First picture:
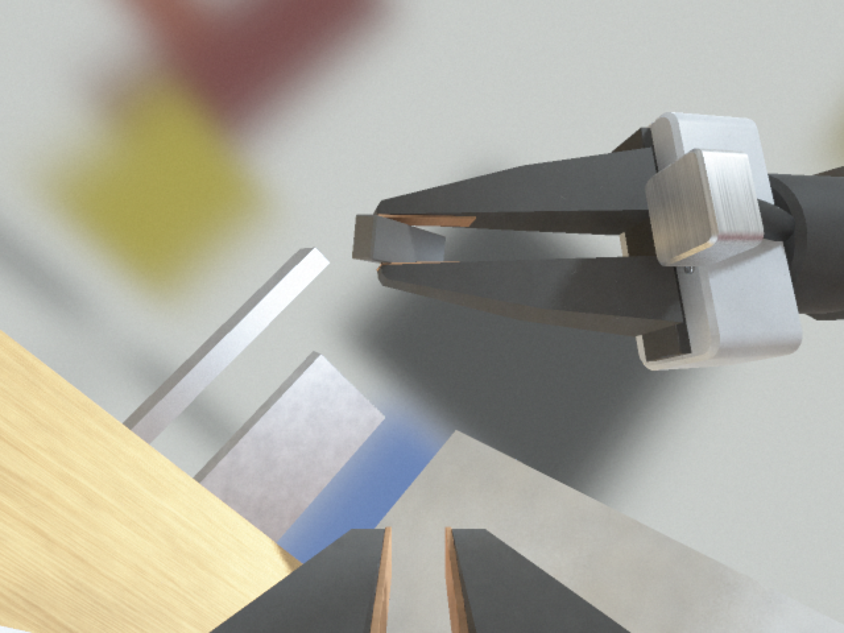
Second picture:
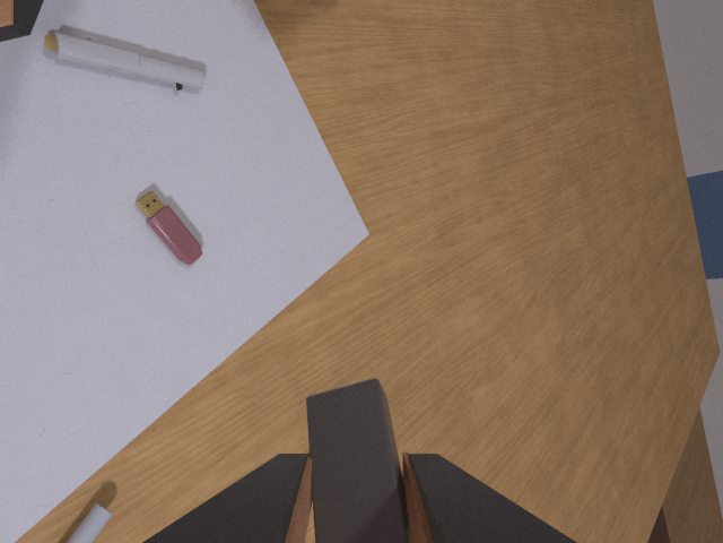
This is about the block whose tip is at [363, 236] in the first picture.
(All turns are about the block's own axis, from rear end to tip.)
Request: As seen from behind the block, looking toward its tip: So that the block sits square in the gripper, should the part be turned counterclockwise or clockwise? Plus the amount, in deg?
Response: clockwise, 16.3 deg
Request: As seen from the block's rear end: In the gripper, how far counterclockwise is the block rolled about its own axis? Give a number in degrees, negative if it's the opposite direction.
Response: 16.3
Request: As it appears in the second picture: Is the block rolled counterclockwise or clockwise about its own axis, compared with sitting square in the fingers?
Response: counterclockwise
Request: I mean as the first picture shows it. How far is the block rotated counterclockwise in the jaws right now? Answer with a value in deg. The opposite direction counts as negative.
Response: -16.3
